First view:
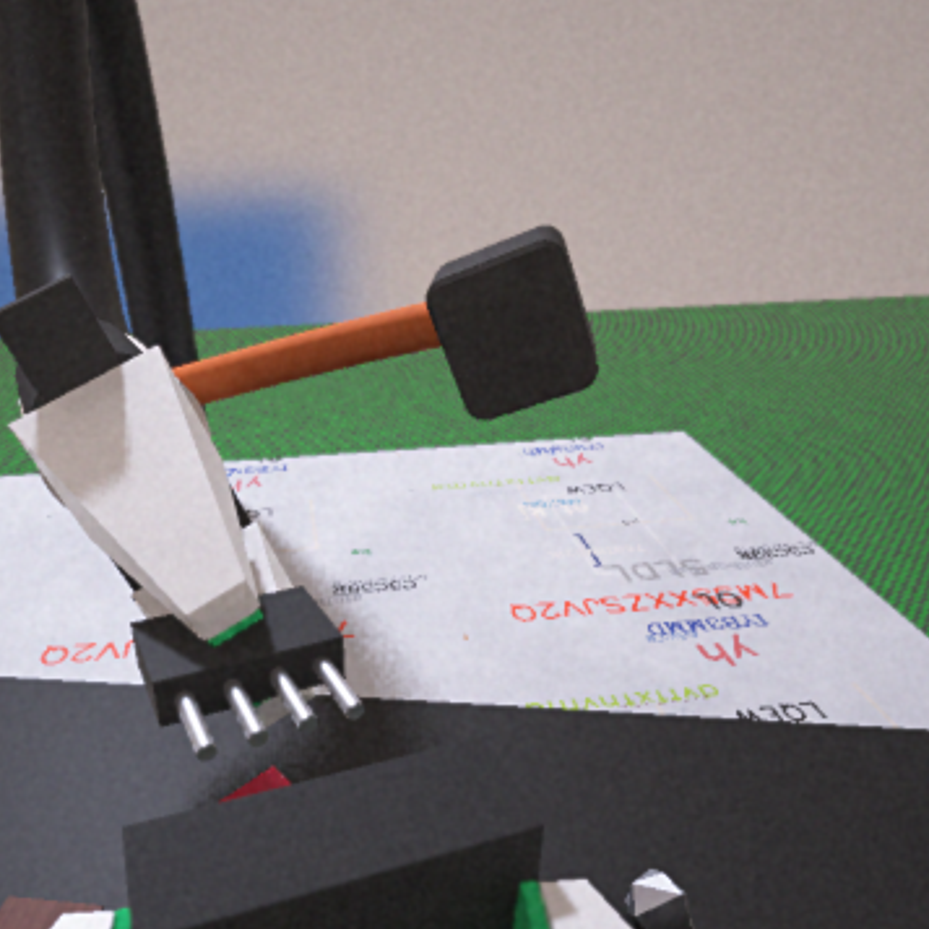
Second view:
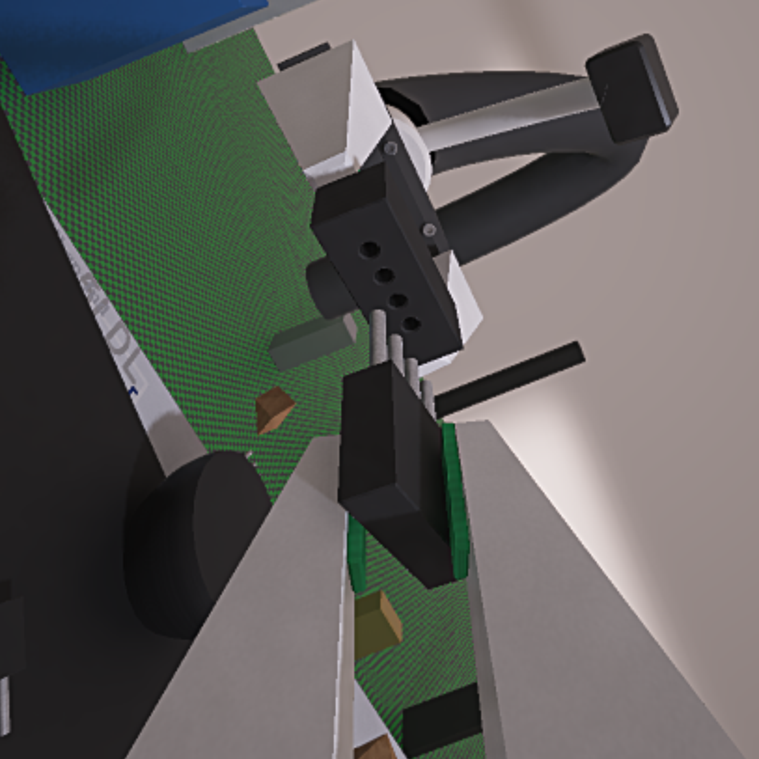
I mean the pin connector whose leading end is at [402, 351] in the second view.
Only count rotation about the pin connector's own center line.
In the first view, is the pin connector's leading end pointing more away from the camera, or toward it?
toward
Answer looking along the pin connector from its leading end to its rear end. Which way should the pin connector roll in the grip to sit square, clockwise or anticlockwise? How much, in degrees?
anticlockwise, 22°
